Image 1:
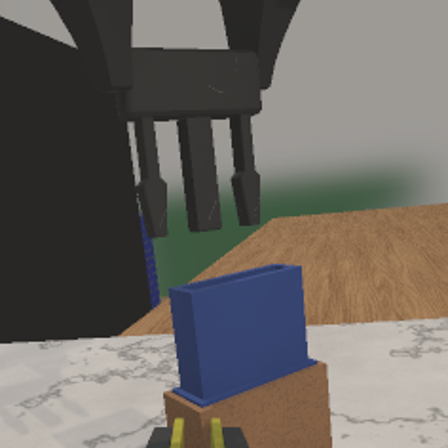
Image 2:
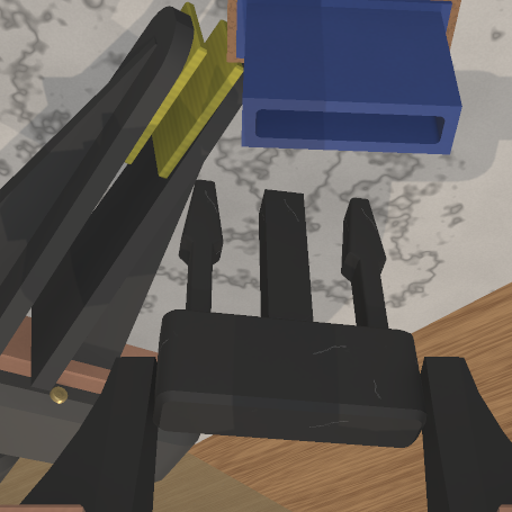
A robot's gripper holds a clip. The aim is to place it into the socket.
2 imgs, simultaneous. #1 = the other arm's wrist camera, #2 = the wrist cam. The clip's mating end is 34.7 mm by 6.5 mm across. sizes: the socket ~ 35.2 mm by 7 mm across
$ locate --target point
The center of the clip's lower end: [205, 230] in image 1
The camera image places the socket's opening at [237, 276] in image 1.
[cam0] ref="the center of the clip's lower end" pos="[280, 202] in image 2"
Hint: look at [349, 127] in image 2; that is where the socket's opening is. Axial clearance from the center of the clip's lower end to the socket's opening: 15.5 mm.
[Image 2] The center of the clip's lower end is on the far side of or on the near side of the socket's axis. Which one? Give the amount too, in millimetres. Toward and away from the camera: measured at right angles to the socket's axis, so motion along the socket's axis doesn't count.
3.5 mm to the far side

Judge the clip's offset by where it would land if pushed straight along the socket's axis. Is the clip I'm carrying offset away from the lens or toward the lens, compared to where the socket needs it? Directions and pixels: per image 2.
It's offset away from the lens.

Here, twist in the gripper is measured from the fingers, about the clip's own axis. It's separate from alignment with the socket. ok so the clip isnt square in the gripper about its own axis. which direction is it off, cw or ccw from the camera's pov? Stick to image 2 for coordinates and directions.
cw

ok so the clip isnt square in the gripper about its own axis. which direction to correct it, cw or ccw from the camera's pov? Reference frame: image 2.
ccw

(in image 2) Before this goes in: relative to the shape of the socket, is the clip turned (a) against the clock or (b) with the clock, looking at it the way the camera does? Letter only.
b

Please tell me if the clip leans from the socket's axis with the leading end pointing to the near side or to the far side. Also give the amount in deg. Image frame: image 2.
2° to the far side

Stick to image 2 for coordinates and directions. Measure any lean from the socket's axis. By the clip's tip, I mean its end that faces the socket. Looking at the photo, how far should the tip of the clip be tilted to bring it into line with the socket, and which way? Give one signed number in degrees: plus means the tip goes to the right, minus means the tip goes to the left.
2°

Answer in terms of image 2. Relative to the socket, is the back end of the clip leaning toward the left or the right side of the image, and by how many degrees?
Toward the right side, 2 degrees

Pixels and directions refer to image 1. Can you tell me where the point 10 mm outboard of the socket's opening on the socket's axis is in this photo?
[233, 243]

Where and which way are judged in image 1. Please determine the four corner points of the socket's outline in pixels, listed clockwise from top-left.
[180, 287], [274, 265], [289, 266], [193, 290]

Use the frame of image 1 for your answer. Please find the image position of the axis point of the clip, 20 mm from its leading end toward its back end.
[197, 154]

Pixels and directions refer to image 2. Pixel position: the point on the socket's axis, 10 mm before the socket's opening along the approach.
[352, 163]

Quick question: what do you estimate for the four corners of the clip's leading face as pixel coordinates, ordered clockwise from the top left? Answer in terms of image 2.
[195, 179], [369, 199], [361, 224], [191, 205]

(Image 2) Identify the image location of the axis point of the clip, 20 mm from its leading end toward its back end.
[284, 287]

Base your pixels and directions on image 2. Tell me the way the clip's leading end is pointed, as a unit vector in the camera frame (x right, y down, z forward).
[-0.04, -0.68, 0.73]

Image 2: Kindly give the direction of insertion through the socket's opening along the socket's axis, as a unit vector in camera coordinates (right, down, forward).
[-0.01, -0.71, 0.71]

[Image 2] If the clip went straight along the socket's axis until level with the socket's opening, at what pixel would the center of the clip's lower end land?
[280, 143]

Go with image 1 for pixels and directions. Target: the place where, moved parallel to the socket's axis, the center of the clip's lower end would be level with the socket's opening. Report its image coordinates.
[211, 287]
